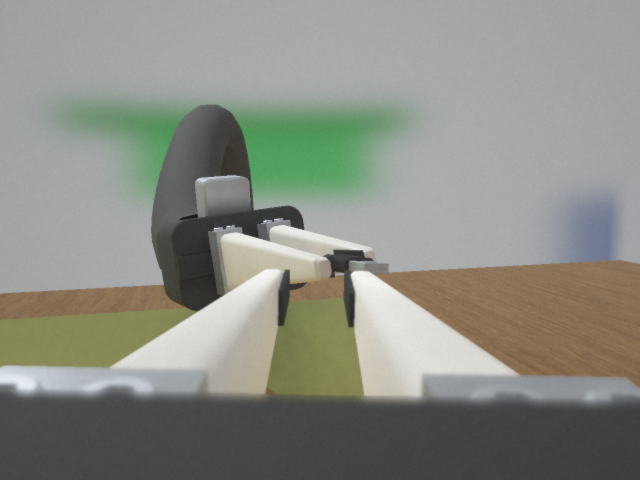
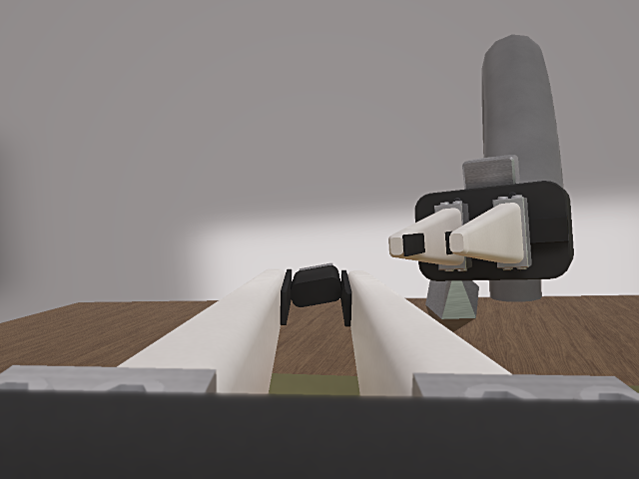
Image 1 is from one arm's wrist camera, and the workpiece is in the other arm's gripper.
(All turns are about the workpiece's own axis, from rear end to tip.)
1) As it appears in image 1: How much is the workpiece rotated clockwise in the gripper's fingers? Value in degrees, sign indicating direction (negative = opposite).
+11

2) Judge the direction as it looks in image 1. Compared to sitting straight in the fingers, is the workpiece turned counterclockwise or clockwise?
clockwise

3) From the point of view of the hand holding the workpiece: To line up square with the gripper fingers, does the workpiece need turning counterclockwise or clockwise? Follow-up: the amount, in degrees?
11 deg clockwise

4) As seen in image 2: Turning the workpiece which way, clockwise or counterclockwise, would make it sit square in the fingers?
clockwise
